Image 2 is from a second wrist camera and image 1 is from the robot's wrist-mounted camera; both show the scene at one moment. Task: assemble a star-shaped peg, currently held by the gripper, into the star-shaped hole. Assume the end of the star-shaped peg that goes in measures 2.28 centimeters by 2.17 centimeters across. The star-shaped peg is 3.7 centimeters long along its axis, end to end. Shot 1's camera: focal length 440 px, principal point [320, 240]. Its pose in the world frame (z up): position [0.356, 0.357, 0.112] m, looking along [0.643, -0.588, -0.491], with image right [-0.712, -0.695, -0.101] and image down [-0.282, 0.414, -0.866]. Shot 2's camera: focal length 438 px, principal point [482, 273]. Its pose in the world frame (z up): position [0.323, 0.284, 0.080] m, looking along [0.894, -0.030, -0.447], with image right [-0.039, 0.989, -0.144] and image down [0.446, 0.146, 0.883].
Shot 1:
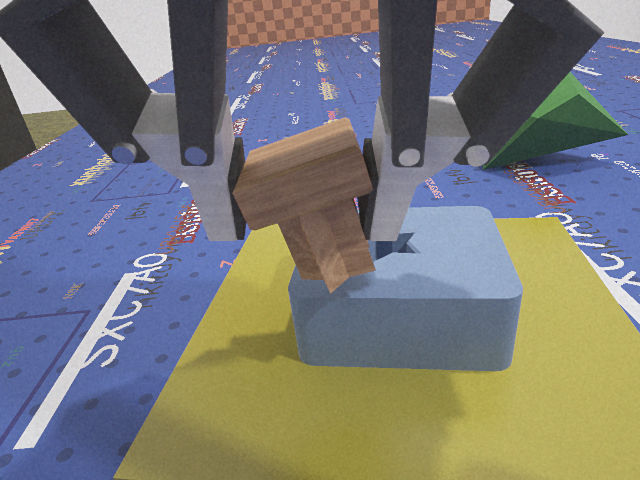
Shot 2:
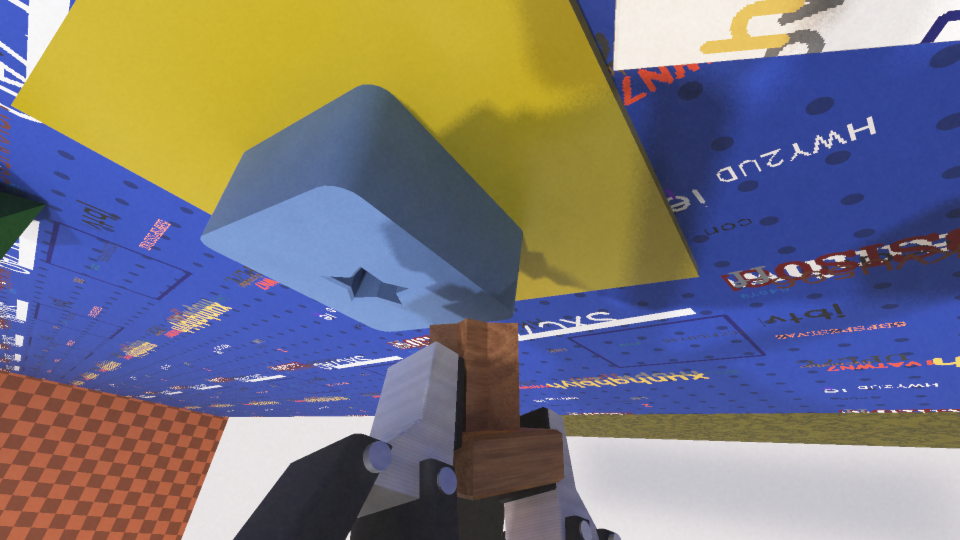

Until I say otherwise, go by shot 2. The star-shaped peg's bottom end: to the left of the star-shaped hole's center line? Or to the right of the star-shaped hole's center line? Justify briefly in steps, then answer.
Leading end at [475, 326], star-shaped hole at [371, 289]
Gap along the axis ≈ 9.1 mm
Pushed straight in, it lands at [480, 294]
Its miss has a component of 107.9 px to the right
Scale that way ≈ 3.58 px/mm
Offset = 107.9 / 3.58 = 30.1 mm
Answer: Right

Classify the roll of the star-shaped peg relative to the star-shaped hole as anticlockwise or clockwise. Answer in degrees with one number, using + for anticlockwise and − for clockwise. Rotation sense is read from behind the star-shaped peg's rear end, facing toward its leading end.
10

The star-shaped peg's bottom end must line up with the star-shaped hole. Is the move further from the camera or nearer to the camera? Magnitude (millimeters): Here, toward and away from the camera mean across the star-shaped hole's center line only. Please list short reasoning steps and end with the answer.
Shot 2: leading end at [475, 326], star-shaped hole at [371, 289]
Shot 1: leading end at [340, 267], star-shaped hole at [385, 241]
Let g be the gap along the axis, d the offset away from shot 2's camera, and s the offset to the right in shot 2
s ≈ 30.2 mm
In shot 2 it looks 2.3 mm out along the axis: 0.93 g + 0.36 d - 0.04 s = 2.3
In shot 1 it looks -13.3 mm across the axis (right is positive): -0.68 d - 0.74 s = -13.3
Solving: g = 8.9 mm, d = -13.3 mm
Answer: Further, 13.3 mm

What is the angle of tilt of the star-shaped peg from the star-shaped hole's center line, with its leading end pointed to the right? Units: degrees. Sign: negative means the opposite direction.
-10

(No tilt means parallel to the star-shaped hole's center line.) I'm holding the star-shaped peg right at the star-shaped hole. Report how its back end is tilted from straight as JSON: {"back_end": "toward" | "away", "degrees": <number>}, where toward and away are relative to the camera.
{"back_end": "away", "degrees": 9}

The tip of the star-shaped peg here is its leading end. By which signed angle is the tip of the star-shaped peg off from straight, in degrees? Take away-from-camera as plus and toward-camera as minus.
-9°
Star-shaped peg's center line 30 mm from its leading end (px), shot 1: [305, 175]
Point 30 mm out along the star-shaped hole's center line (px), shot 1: [383, 160]
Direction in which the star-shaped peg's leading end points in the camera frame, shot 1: [0.33, 0.83, 0.45]
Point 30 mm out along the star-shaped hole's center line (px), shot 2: [341, 393]
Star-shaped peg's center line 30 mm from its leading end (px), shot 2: [474, 448]
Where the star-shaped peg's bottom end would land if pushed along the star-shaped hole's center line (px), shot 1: [343, 292]

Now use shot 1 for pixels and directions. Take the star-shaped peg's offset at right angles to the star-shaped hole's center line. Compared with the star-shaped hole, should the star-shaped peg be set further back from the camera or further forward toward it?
Further back
